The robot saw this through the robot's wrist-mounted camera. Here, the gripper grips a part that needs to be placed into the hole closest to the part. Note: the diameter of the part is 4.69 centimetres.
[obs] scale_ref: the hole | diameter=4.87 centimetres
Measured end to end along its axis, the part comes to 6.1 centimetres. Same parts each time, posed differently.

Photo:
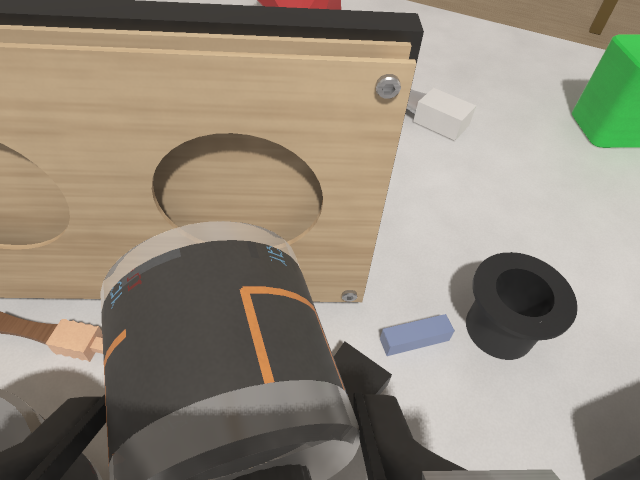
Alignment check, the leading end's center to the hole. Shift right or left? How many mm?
Right, 6.0 mm

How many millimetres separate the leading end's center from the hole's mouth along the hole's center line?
28.8 mm

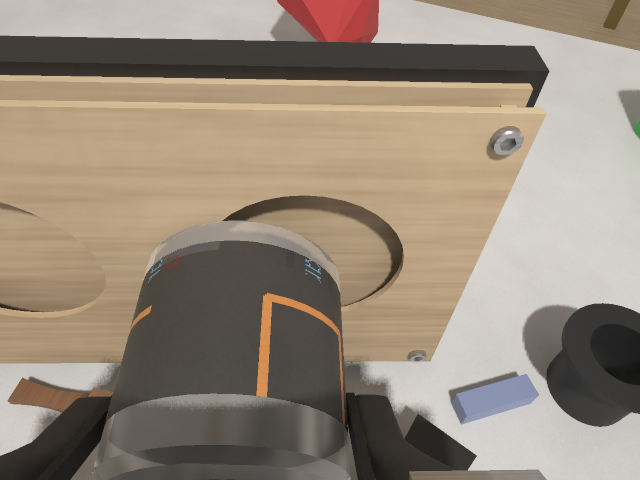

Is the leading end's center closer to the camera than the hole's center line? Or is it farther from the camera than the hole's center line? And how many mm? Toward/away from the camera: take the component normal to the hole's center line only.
Farther, 5.7 mm

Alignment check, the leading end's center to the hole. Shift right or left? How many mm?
Right, 14.2 mm

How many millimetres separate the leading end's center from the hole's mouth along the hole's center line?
0.2 mm

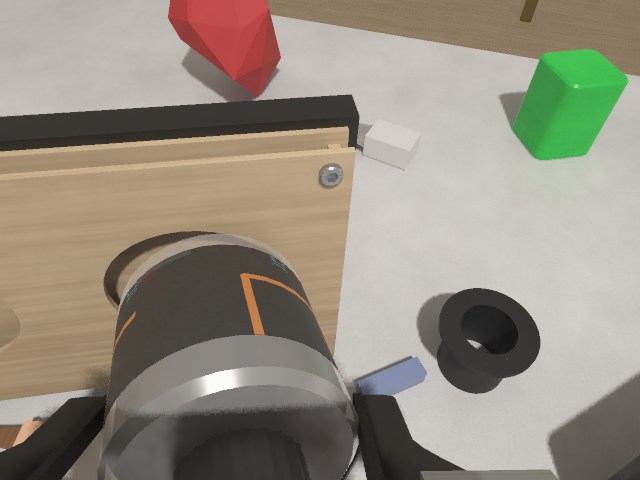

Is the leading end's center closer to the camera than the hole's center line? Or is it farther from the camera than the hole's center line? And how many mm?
Closer, 5.3 mm

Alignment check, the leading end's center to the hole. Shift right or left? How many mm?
Left, 4.9 mm

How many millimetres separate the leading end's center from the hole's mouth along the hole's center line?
10.3 mm

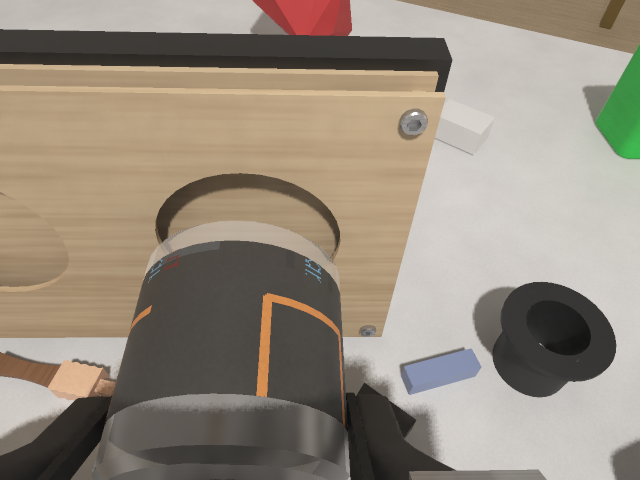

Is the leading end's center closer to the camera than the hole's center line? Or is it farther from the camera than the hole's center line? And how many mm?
0.0 mm

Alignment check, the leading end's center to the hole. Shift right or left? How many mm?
0.0 mm

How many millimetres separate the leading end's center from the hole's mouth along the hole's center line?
11.9 mm

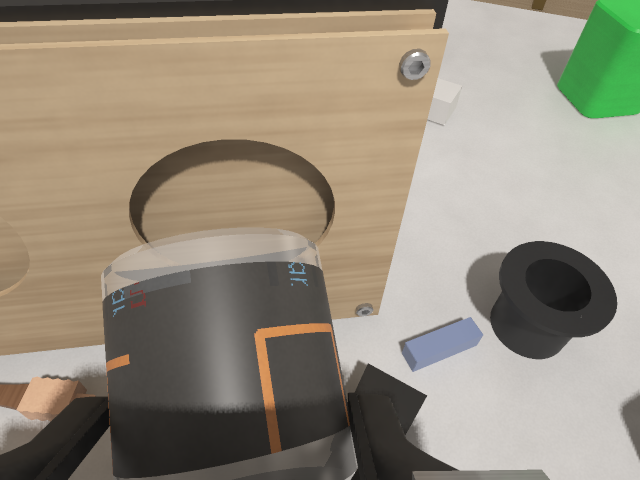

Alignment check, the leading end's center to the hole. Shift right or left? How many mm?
Right, 5.2 mm

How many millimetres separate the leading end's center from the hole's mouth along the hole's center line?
11.5 mm

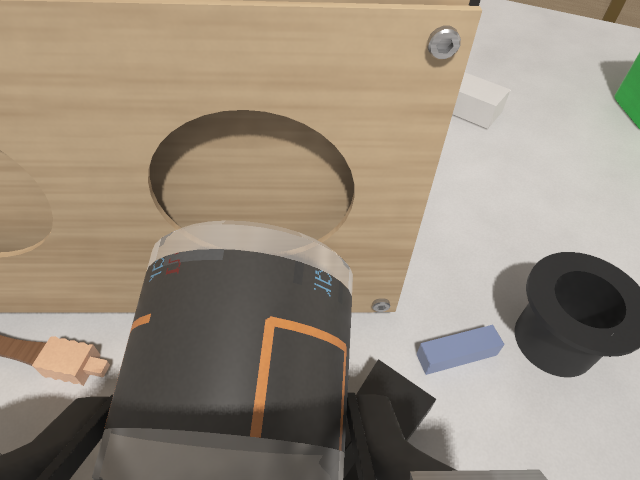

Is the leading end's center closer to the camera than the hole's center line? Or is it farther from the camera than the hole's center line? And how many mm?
Farther, 10.0 mm

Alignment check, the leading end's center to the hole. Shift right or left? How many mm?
Left, 1.9 mm

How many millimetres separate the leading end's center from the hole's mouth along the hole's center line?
13.0 mm

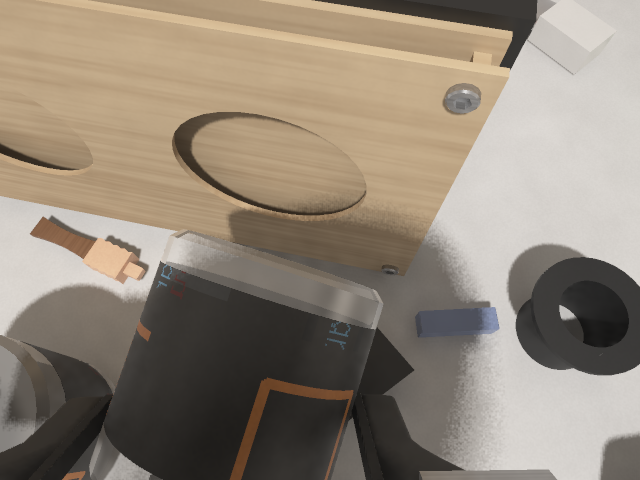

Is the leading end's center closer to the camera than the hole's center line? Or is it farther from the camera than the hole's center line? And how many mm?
Closer, 8.3 mm

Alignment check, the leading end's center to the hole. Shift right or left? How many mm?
Left, 7.7 mm

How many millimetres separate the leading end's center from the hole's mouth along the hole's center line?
23.5 mm
